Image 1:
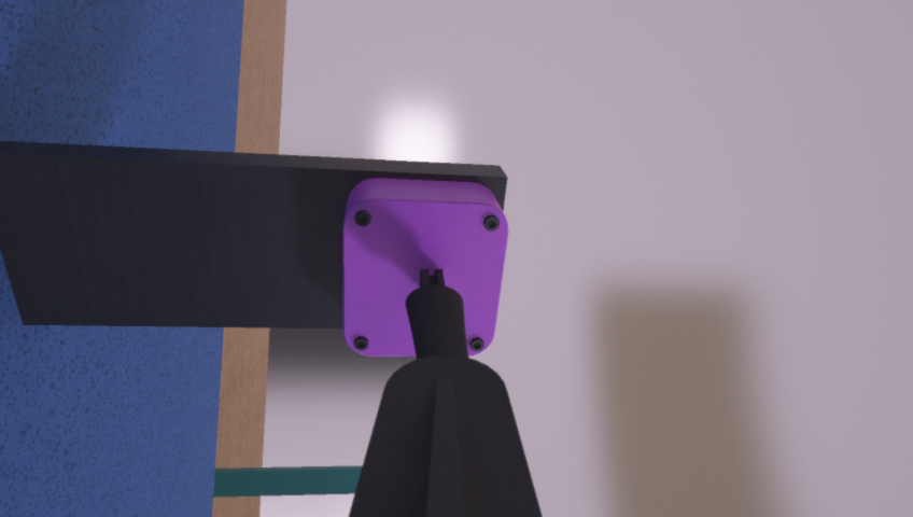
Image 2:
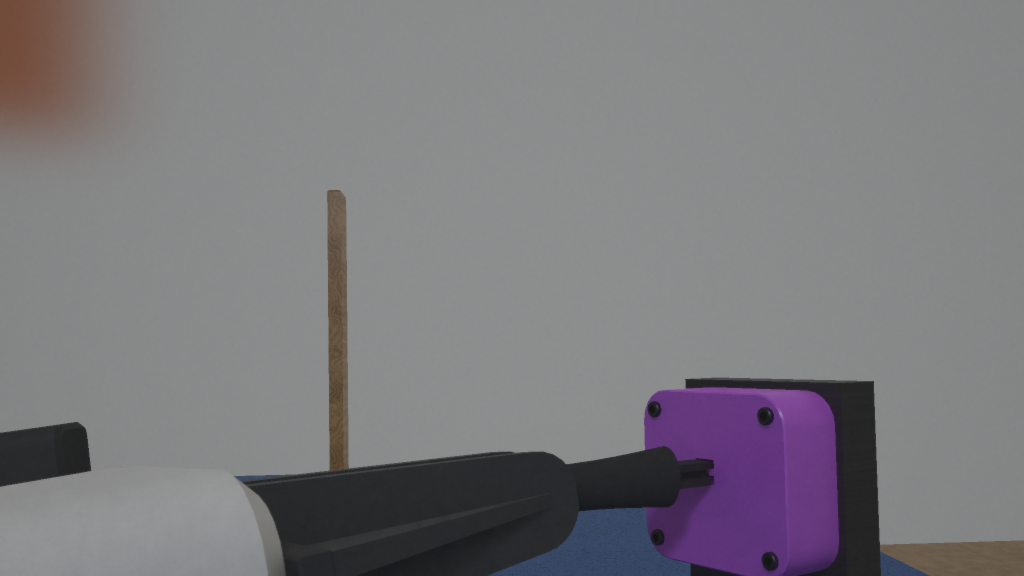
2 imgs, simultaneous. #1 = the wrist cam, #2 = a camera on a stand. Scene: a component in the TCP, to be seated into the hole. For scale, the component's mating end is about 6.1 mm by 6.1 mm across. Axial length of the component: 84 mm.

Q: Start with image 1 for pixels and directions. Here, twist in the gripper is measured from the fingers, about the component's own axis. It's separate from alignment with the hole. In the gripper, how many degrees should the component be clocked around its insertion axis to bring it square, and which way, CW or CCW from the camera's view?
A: 6° CCW
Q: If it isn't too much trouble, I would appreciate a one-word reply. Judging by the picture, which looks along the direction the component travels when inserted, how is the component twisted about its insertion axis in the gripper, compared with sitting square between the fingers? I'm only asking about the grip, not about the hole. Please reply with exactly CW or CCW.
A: CW
